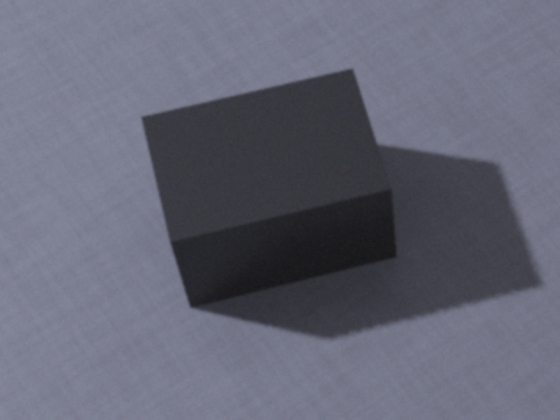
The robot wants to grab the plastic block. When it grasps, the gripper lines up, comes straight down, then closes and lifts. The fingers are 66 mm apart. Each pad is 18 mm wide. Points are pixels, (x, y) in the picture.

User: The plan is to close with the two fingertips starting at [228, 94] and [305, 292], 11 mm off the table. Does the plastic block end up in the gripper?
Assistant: Yes.
